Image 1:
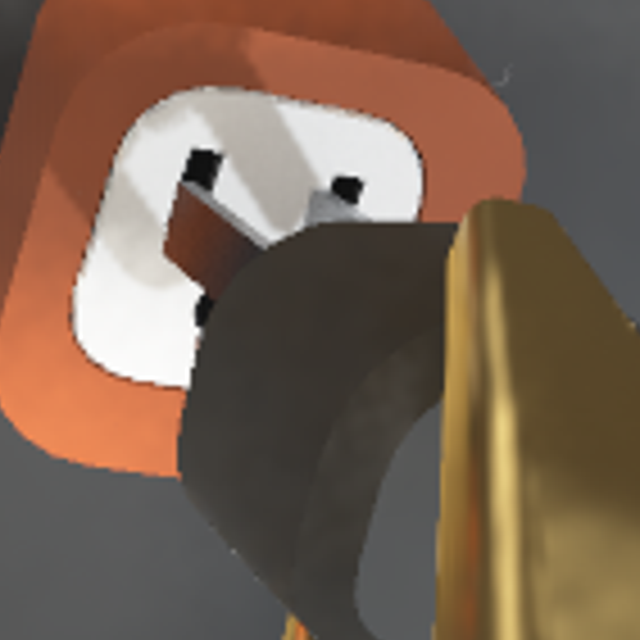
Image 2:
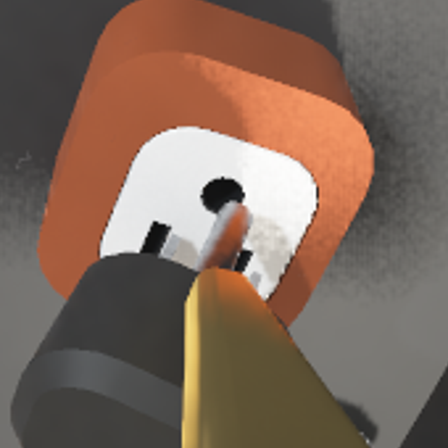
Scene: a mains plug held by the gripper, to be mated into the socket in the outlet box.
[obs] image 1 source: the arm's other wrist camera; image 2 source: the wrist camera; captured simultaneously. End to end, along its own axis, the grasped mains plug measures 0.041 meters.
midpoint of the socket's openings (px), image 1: [248, 254]
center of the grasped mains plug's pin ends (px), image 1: [230, 276]
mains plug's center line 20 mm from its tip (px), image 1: [353, 378]
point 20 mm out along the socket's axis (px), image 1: [297, 390]
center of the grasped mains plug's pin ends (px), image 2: [222, 243]
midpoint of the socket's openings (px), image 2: [207, 229]
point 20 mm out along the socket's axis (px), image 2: [210, 316]
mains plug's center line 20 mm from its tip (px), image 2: [179, 339]
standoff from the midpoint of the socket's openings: 0.33 cm
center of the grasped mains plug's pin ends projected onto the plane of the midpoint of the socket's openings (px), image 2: [221, 230]
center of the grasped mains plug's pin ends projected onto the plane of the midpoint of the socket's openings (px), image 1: [224, 256]
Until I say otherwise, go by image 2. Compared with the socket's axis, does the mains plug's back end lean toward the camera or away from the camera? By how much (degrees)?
4° away
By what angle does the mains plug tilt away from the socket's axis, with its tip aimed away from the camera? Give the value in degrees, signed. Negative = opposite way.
-4
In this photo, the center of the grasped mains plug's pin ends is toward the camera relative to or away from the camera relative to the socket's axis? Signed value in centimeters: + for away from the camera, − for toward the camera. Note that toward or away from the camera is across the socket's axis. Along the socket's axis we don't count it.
0.03
